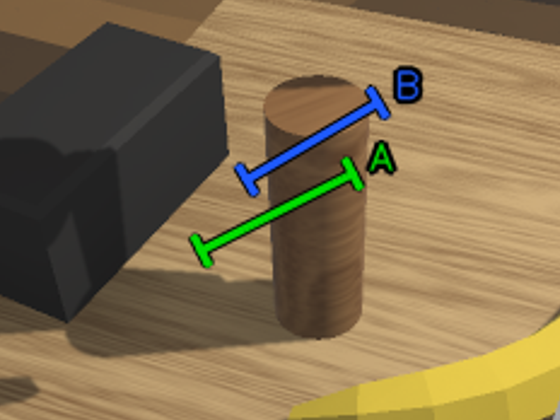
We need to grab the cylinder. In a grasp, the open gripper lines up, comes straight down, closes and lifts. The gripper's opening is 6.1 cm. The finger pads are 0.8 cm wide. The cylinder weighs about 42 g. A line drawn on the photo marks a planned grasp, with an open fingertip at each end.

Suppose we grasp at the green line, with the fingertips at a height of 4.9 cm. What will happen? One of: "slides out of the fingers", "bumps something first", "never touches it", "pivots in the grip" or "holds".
holds
